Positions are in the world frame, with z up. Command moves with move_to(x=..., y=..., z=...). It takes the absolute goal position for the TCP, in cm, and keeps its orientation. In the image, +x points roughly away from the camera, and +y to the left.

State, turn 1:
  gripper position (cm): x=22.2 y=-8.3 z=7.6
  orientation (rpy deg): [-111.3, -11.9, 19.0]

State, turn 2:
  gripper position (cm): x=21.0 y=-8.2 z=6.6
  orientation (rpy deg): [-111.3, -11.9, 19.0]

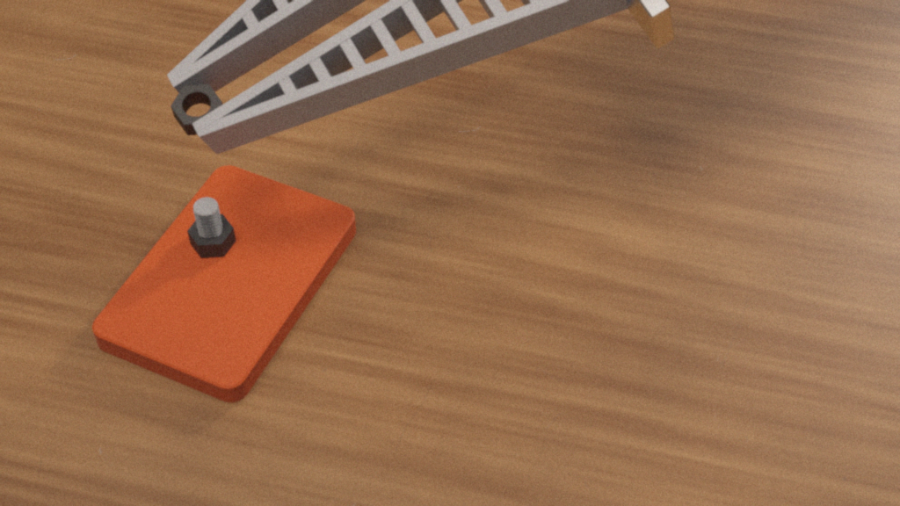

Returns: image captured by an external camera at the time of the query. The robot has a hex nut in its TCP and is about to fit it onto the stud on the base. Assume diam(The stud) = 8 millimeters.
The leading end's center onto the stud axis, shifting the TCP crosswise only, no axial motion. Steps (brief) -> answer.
Now at x=21.0 y=-8.2 z=6.6
Move by x=-0.2 y=0.4 z=0.0
x: 21.0 - 0.2 = 20.8
y: -8.2 + 0.4 = -7.8
z: 6.6 + 0.0 = 6.6
So: move_to(x=20.8, y=-7.8, z=6.6)
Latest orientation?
[-111.3, -11.9, 19.0]
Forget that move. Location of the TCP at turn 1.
x=22.2 y=-8.3 z=7.6
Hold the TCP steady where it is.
move_to(x=21.0, y=-8.2, z=6.6)
